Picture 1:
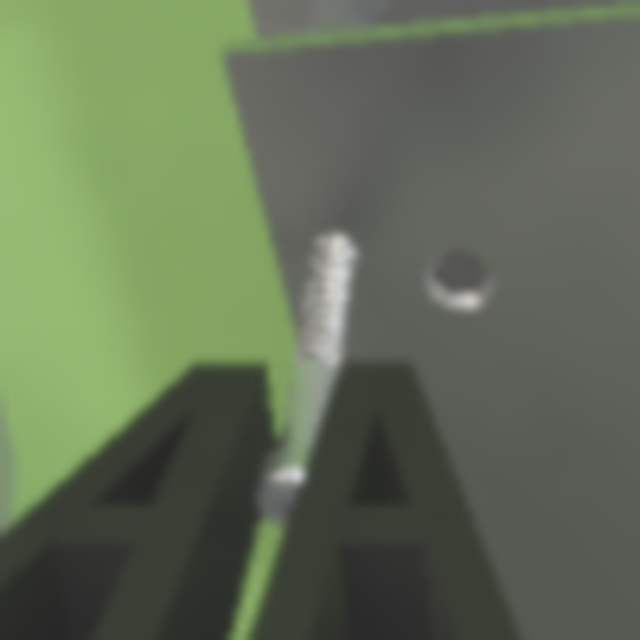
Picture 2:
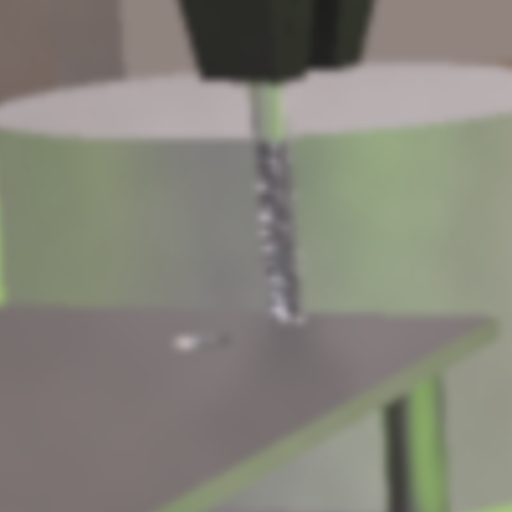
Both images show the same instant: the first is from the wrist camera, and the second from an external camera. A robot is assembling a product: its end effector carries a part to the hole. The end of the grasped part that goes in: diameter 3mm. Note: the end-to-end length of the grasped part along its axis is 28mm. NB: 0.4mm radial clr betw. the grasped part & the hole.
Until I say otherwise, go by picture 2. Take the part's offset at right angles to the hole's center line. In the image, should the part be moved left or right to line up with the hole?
Left
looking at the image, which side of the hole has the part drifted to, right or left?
right
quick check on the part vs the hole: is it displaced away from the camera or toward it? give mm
away from the camera, 6 mm
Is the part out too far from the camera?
Yes
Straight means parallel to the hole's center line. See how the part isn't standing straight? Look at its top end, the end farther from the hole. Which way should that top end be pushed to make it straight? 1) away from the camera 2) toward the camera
1
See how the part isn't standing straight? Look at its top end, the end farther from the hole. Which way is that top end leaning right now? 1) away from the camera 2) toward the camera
2
